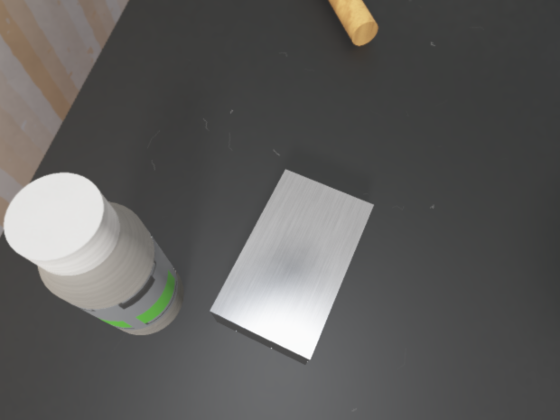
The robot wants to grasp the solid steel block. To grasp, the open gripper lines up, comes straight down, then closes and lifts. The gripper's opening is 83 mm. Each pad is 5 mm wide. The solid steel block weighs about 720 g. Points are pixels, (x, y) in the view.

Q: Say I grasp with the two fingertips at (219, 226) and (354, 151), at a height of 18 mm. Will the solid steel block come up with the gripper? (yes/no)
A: no
